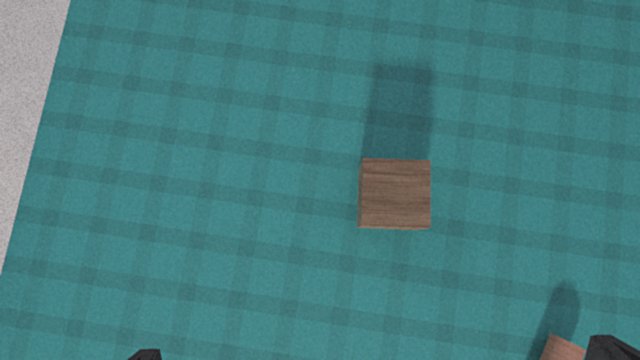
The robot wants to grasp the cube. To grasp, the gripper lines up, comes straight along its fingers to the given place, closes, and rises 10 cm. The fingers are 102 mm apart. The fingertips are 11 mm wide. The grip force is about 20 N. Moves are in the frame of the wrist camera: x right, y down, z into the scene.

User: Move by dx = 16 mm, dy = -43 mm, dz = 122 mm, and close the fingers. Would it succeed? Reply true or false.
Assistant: true
